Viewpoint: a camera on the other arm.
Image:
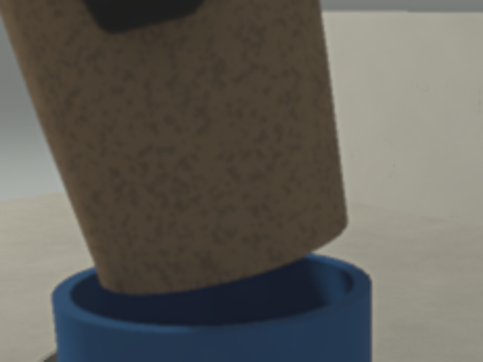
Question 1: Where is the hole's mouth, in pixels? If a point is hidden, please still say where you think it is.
(212, 284)
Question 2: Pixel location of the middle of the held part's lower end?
(223, 248)
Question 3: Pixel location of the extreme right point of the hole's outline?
(353, 278)
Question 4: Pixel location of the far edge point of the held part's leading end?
(221, 221)
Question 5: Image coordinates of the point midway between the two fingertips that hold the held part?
(147, 18)
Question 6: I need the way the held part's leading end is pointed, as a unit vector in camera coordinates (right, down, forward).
[0.22, 0.90, 0.38]
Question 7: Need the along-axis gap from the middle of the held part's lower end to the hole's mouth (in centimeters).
0.4
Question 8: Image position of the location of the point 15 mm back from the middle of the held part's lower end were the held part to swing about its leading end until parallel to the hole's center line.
(217, 118)
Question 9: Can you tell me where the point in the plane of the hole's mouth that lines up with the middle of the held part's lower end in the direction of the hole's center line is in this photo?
(225, 284)
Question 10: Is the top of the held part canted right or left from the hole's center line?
Left
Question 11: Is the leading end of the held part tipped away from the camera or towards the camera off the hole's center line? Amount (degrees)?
0.3 degrees away
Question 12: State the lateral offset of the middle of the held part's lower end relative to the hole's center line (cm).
0.2
